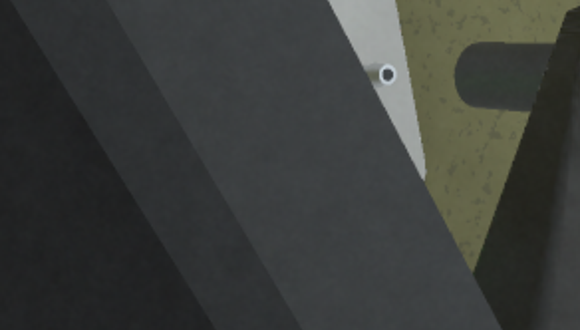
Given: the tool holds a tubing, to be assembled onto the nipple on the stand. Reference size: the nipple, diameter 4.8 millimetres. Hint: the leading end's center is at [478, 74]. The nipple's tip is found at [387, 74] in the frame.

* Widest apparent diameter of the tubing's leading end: 66 px
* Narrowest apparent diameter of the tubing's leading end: 49 px
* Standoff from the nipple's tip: 29.2 mm
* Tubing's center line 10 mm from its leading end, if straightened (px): [519, 71]
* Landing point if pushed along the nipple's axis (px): [378, 82]
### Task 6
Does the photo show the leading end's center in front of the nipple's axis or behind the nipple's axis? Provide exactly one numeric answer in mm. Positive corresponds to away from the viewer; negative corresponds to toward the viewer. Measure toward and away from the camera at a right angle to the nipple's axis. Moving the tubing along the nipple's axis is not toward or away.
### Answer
-2.1
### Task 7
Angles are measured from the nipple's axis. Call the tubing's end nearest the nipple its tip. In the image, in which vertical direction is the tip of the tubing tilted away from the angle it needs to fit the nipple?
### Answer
Up
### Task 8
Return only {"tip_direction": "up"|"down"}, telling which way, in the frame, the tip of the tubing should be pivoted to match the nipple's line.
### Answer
{"tip_direction": "down"}
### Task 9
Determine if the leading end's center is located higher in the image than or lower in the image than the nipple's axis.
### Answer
Lower
